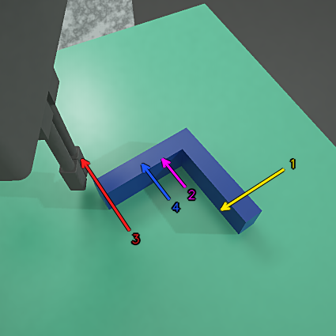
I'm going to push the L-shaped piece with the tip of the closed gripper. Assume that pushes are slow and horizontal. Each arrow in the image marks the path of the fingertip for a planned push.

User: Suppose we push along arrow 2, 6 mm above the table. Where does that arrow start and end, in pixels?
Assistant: From (184, 186) to (162, 159)

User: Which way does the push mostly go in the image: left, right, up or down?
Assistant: up

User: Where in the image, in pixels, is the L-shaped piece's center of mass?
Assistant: (179, 176)

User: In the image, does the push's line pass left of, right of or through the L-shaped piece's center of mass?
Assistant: Through it

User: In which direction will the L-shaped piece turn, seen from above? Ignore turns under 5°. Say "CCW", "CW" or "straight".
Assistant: straight
